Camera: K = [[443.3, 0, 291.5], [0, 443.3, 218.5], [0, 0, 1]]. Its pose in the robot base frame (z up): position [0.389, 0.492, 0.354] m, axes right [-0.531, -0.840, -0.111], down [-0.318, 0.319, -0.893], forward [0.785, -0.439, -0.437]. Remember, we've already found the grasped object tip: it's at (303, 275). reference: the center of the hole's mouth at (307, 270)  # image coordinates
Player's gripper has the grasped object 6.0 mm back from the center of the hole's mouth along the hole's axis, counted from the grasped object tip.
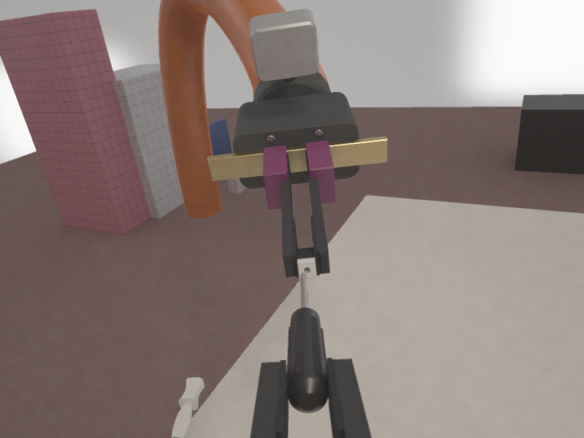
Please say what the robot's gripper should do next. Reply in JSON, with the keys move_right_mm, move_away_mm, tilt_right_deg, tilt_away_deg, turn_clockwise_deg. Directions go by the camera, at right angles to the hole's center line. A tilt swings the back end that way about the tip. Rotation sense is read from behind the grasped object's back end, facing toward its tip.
{"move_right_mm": 1.8, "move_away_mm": -0.1, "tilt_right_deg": 0, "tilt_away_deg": 0, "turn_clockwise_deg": 13}

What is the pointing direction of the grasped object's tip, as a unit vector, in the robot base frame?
[0.83, -0.51, -0.22]

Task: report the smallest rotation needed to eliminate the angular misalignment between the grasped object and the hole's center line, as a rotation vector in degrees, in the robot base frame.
[0, 0, 0]

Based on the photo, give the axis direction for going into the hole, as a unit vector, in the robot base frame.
[0.83, -0.51, -0.22]

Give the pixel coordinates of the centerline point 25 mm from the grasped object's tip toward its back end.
(304, 295)

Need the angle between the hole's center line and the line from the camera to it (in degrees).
20

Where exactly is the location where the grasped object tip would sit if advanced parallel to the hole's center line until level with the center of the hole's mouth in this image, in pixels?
(303, 270)

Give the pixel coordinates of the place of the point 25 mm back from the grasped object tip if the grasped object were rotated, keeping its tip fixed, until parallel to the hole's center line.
(304, 295)
